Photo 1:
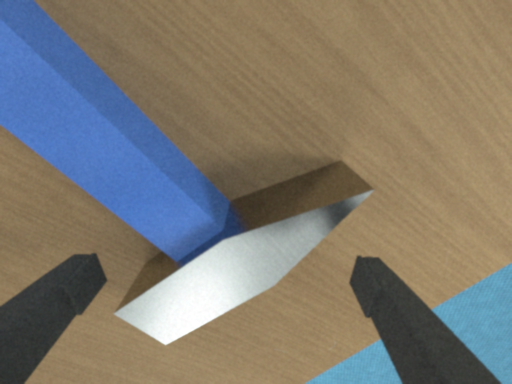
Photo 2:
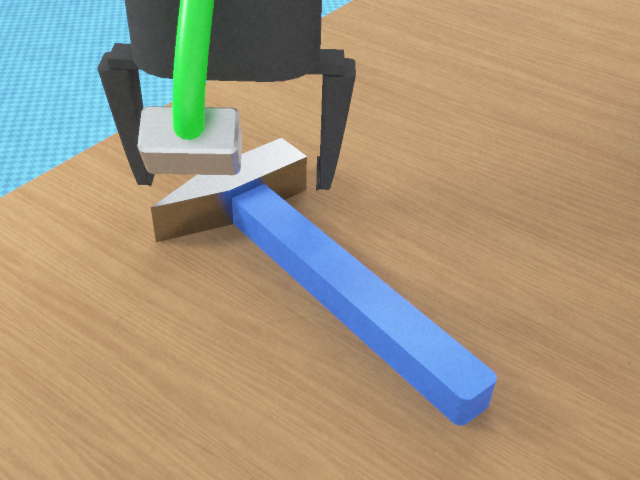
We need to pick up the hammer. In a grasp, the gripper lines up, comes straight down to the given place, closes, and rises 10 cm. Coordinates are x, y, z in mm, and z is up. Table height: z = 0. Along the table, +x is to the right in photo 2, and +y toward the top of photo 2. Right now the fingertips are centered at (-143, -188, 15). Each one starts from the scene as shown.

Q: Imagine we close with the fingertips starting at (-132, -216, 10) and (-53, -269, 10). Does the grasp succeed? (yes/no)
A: no

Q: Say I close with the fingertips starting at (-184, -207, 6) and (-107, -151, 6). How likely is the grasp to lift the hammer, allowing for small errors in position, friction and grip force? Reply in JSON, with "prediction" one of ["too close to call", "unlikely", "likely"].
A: {"prediction": "unlikely"}

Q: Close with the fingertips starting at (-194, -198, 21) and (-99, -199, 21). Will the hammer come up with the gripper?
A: Yes

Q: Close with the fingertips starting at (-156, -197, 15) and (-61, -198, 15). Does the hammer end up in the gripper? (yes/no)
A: no

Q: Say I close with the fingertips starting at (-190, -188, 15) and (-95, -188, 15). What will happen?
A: It's held firmly, and lifts cleanly.

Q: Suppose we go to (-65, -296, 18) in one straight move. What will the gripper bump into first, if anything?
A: The hammer

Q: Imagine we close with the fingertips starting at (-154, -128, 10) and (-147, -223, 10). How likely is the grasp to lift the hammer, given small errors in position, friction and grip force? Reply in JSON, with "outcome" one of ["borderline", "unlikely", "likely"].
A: {"outcome": "likely"}
